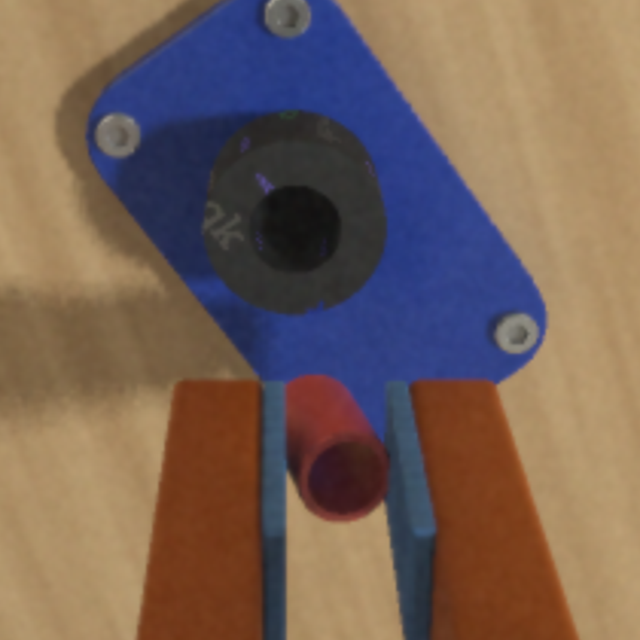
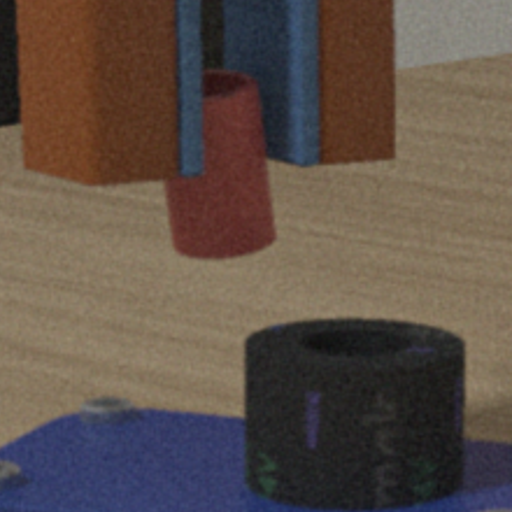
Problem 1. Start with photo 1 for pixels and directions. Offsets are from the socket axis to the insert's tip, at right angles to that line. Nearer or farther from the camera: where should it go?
nearer

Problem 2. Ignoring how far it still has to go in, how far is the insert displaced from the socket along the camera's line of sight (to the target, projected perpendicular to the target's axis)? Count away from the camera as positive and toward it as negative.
+20.7 mm

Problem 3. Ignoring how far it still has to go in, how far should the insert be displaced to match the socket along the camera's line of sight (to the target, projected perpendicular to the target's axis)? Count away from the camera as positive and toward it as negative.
-20.7 mm

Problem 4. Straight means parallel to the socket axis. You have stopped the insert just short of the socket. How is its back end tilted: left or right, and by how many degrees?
Right, 10.9°

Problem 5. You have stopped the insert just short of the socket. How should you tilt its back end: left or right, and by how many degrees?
Left, 10.9°

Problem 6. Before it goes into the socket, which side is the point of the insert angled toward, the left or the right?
It's angled toward the left.

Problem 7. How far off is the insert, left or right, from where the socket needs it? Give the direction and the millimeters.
0.9 mm right

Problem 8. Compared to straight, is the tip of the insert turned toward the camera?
No

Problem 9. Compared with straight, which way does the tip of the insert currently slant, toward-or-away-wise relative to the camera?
Away from the camera

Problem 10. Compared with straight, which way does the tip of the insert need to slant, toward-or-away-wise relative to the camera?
Toward the camera
